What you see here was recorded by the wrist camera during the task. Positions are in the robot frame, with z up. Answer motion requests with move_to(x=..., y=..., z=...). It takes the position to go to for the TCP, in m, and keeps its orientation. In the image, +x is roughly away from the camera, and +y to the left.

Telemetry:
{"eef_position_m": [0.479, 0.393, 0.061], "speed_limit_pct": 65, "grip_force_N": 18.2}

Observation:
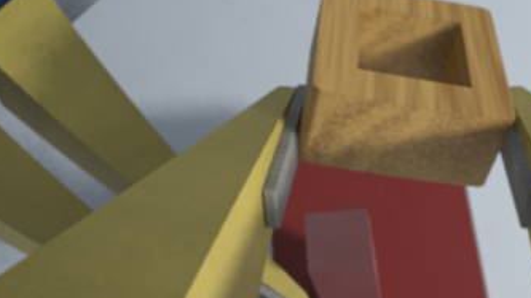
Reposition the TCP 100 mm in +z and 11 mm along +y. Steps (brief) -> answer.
Now at [0.479, 0.393, 0.061]
Move by [0.000, 0.011, 0.100]
x: 0.479 + 0.000 = 0.479
y: 0.393 + 0.011 = 0.404
z: 0.061 + 0.100 = 0.161
So: move_to(x=0.479, y=0.404, z=0.161)
